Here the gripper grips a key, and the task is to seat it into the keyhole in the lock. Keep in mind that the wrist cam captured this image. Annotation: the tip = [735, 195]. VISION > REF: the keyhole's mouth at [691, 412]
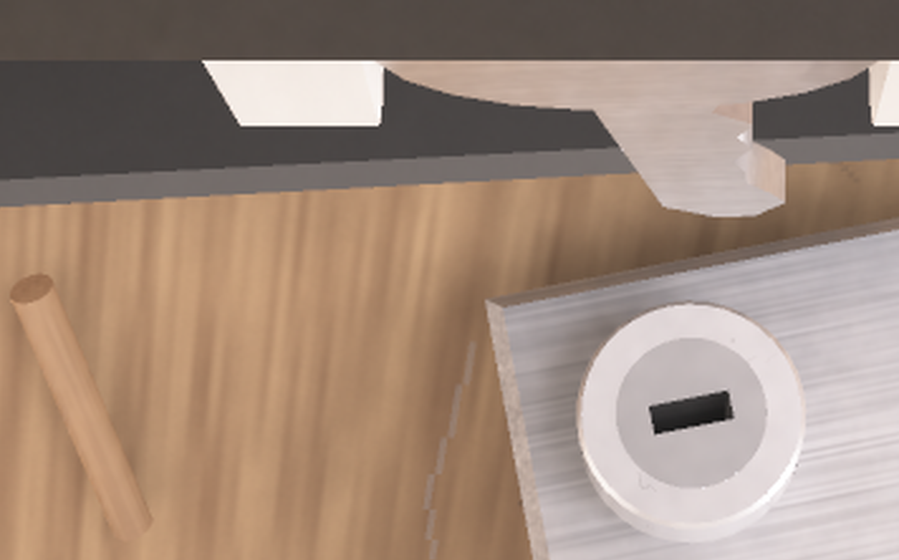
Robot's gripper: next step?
Swing the key's tail end 8 degrees right and 2 degrees toward the top of the picture, pivoting on its tip. Twist it 11 degrees counterclockwise, as seen from its tail end. Move the key 1.1 mm left and 3.7 mm toward the top of the picture. Then slide it straight in.
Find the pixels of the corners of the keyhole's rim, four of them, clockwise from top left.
[648, 406], [728, 390], [734, 418], [654, 434]
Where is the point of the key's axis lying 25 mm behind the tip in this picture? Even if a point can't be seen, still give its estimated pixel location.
[663, 71]
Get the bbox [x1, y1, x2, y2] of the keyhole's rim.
[648, 390, 734, 434]
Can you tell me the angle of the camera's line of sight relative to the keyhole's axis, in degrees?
10 degrees
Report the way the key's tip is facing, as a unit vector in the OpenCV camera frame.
[0.16, 0.26, 0.95]
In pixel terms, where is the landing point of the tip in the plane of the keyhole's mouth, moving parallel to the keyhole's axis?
[705, 458]
